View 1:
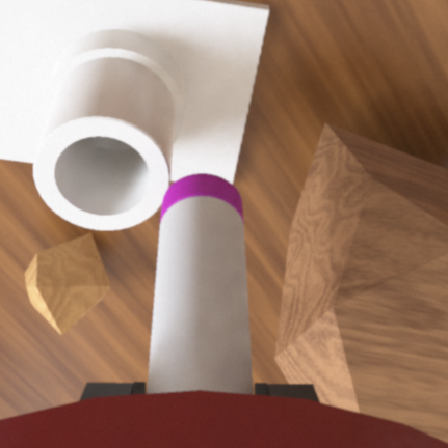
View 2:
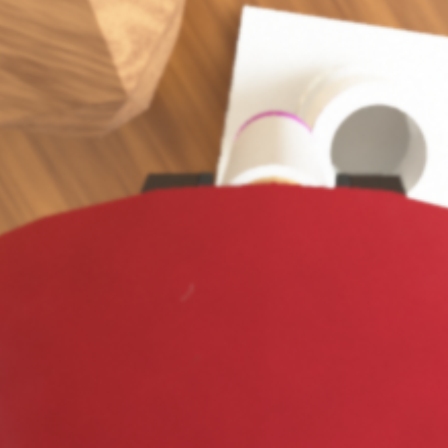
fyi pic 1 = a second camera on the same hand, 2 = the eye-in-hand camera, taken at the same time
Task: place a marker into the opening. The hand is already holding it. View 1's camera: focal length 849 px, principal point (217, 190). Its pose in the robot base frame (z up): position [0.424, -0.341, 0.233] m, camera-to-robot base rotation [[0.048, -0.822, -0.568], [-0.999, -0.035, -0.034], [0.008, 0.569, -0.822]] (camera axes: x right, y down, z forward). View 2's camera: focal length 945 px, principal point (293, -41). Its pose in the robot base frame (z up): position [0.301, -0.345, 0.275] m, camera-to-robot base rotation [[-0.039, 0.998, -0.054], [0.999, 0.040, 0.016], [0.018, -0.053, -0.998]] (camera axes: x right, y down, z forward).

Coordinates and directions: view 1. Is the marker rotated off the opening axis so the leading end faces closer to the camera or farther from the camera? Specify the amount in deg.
0°
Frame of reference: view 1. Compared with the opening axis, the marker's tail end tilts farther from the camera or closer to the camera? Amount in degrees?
0°
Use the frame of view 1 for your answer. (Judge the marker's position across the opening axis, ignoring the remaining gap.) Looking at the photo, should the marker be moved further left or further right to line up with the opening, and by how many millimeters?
Further left, 20.2 mm
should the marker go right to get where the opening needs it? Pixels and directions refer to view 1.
no
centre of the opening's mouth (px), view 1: (102, 177)
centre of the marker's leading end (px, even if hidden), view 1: (202, 203)
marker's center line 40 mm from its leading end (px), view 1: (200, 352)
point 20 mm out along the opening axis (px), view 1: (90, 238)
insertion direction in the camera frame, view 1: [-0.01, -0.57, 0.82]
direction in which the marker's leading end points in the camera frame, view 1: [-0.01, -0.57, 0.82]
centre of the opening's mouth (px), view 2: (378, 153)
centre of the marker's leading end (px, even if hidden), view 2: (274, 152)
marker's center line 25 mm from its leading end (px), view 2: (274, 176)
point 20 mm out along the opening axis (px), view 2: (391, 170)
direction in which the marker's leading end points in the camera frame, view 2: [-0.02, 0.05, 1.00]
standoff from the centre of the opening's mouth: 7.4 mm
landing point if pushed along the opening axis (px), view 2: (274, 147)
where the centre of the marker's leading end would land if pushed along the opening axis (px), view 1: (202, 182)
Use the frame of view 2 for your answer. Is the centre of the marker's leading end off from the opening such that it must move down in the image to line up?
yes
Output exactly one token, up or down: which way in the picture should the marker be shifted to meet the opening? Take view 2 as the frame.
down
